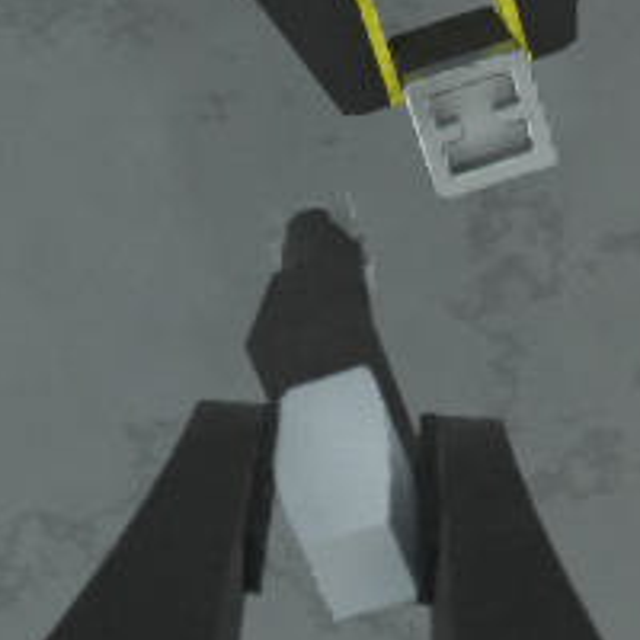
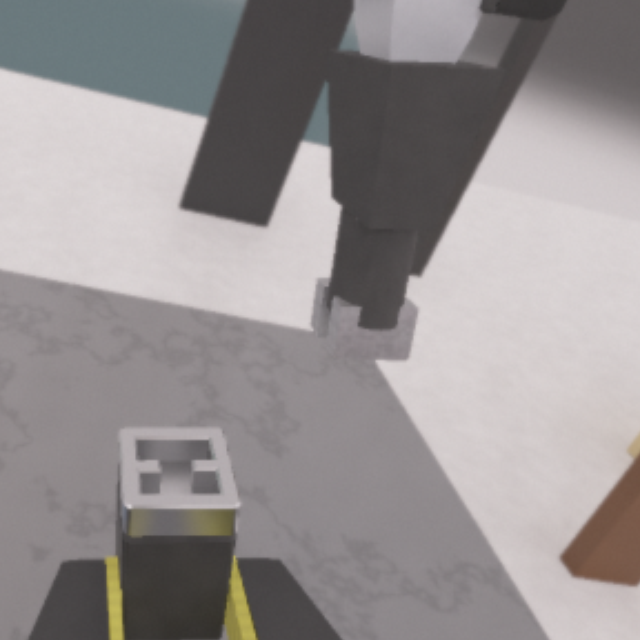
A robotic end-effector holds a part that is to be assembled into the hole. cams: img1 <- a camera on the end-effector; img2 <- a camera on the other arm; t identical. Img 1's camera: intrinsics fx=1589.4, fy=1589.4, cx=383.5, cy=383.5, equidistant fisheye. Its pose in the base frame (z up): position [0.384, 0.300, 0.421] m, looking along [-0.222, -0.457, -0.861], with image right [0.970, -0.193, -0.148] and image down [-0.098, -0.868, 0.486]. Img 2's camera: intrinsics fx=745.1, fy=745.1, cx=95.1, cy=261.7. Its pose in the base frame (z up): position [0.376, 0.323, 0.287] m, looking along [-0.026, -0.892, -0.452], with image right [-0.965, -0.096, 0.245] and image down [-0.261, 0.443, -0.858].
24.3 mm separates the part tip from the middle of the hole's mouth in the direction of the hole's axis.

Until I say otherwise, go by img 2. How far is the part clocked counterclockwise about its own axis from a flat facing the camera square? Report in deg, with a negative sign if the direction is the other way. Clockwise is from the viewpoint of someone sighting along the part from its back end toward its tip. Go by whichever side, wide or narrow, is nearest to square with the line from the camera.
24
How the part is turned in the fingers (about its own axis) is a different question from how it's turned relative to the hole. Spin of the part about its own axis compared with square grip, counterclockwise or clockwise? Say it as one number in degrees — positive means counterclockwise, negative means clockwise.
22
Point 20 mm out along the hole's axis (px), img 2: (185, 366)
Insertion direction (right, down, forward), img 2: [-0.01, 0.87, 0.48]
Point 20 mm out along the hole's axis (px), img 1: (501, 164)
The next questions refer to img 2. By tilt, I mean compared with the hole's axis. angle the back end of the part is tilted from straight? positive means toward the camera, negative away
-9°
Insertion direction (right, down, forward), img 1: [-0.07, -0.41, 0.91]
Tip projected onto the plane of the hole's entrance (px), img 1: (313, 179)
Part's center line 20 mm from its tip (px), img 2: (378, 216)
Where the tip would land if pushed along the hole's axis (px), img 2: (330, 463)
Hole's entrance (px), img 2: (176, 463)
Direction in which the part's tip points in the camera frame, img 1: [-0.09, -0.55, 0.83]
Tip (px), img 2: (357, 343)
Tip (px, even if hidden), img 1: (319, 233)
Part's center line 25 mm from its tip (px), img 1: (331, 333)
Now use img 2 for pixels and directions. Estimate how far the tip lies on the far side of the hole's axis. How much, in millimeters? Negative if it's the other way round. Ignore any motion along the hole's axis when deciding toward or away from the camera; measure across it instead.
7.5
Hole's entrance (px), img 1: (482, 125)
